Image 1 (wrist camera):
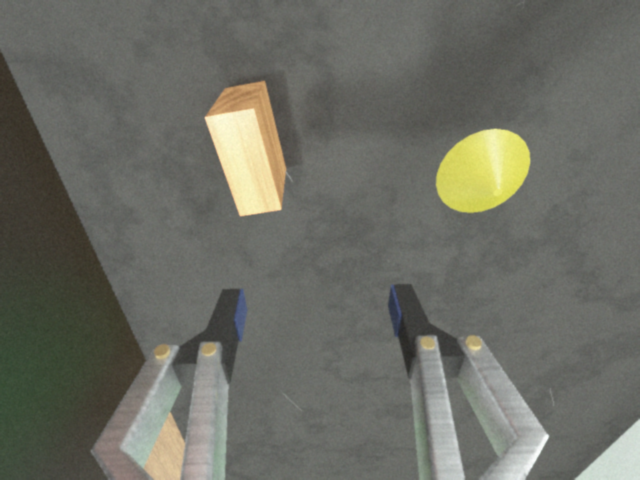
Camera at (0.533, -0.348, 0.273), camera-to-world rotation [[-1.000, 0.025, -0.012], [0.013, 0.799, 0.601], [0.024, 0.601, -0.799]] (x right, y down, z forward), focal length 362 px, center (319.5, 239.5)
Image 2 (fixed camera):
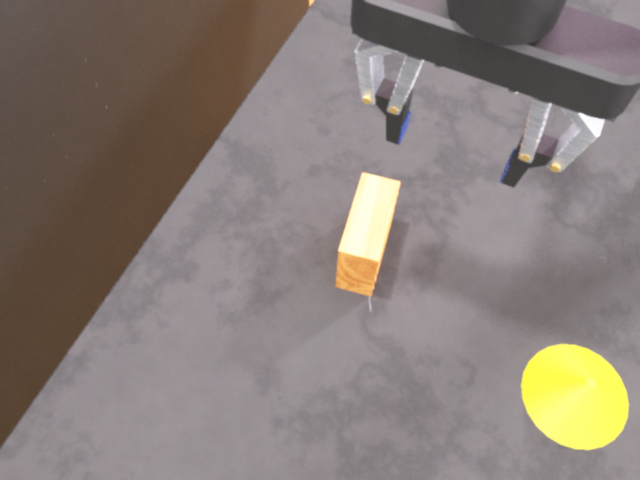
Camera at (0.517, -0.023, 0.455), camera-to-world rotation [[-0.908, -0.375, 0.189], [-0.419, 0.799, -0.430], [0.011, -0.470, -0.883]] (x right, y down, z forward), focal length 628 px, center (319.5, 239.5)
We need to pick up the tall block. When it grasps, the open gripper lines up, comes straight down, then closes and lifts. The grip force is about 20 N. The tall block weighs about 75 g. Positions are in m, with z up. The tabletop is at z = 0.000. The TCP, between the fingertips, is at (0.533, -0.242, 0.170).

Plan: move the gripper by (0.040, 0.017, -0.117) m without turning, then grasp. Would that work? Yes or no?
Yes
